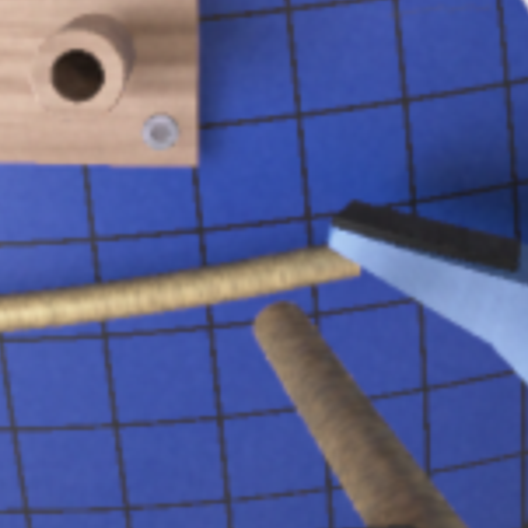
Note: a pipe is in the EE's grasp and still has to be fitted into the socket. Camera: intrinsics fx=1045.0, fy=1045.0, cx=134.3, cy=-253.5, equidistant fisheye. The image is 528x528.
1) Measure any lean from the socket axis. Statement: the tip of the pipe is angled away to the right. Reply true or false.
false

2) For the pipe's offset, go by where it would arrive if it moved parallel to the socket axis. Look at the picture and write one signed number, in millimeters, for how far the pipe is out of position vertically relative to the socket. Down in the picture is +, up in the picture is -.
+28 mm

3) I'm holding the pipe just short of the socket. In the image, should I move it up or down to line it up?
up

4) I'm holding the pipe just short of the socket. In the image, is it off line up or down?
down

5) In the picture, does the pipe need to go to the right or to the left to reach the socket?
It needs to go to the left.

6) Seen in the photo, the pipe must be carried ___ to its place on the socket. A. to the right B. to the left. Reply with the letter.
B

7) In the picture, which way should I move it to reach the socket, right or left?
left
